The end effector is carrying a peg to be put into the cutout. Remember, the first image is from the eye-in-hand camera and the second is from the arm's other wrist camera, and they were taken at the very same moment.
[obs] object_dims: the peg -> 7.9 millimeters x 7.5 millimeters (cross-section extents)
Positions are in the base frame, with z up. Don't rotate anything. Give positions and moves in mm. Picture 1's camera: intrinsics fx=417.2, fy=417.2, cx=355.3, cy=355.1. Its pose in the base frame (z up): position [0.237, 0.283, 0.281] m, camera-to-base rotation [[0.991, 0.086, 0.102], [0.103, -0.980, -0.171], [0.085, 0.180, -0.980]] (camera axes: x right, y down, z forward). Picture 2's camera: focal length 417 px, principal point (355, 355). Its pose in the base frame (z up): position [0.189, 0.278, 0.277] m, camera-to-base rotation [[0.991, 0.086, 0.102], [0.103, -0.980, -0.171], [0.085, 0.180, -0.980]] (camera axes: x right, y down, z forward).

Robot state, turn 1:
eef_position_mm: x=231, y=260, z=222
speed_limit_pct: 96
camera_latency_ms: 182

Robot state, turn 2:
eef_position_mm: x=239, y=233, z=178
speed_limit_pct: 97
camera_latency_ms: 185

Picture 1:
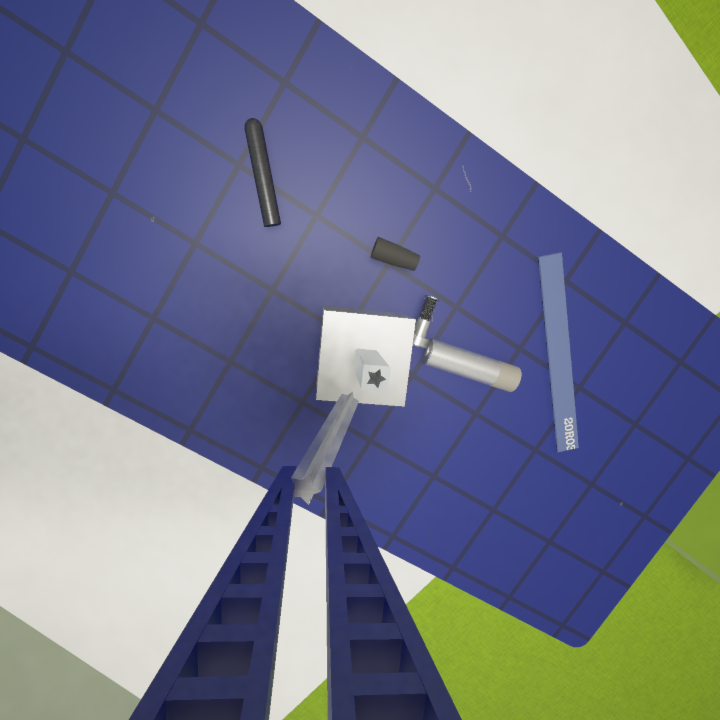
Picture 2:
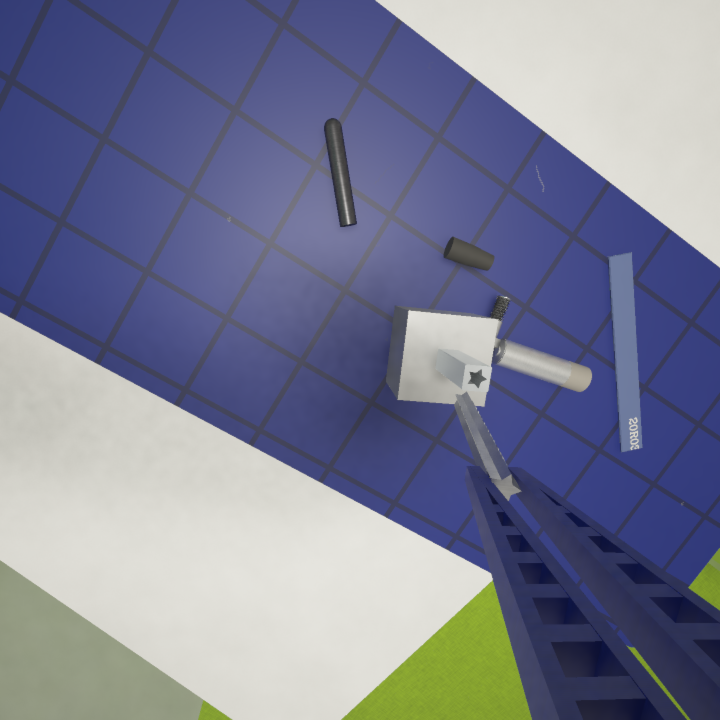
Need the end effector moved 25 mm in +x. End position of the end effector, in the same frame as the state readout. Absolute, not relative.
x=264, y=233, z=178

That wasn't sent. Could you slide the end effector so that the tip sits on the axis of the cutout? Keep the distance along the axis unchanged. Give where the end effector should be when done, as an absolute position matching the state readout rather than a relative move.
x=253, y=238, z=178

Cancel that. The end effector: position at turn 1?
x=231, y=260, z=222
